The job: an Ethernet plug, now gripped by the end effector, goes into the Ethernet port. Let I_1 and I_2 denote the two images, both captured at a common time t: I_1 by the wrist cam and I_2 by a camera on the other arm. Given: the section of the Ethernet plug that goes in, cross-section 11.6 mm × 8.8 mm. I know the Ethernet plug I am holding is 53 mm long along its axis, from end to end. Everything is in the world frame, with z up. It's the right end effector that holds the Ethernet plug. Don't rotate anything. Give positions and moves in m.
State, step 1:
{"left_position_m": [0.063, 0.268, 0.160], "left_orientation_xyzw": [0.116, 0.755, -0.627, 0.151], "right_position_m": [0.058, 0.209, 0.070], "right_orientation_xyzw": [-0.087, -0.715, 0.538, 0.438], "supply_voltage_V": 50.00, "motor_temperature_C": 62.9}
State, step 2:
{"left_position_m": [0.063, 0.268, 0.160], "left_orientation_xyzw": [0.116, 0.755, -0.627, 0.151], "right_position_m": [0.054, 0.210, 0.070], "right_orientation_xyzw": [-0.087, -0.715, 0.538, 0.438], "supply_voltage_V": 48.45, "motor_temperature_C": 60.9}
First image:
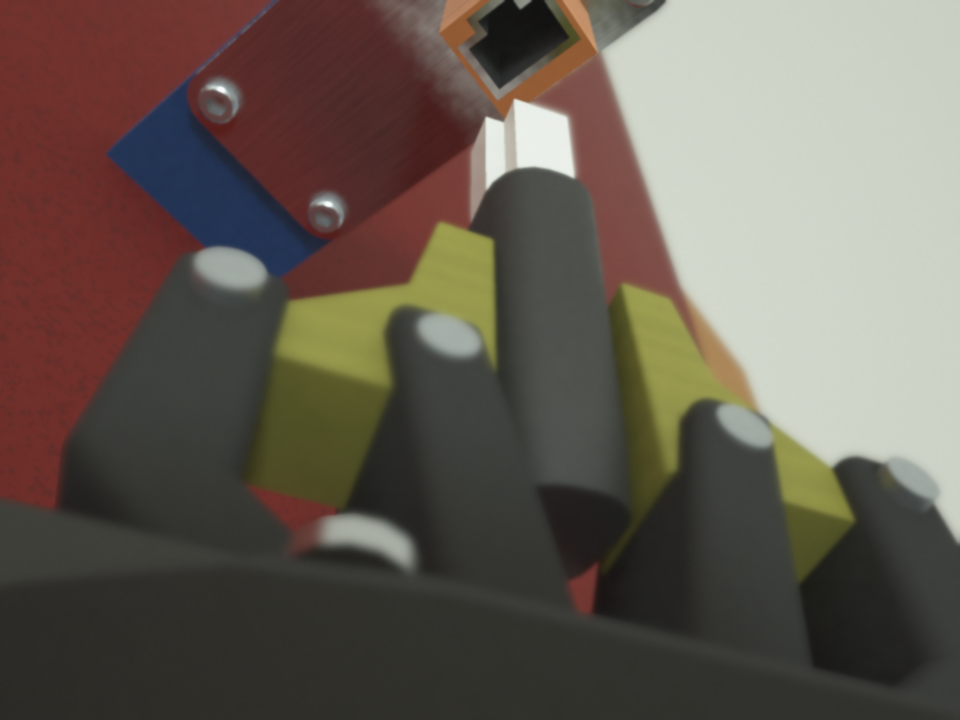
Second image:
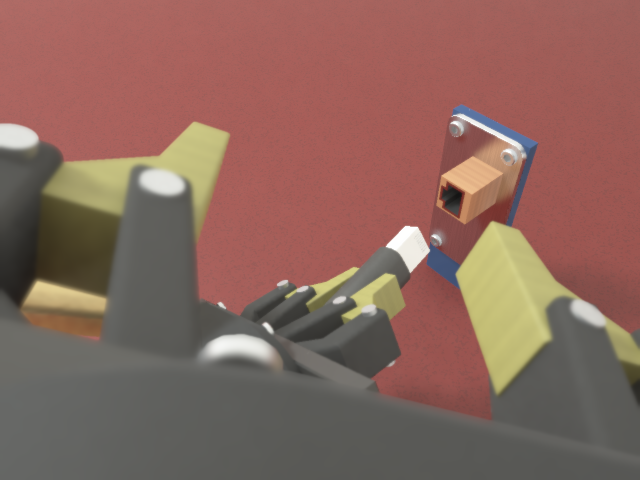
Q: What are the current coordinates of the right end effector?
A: [0.054, 0.210, 0.070]

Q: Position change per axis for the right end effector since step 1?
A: [-0.004, 0.001, 0.000]
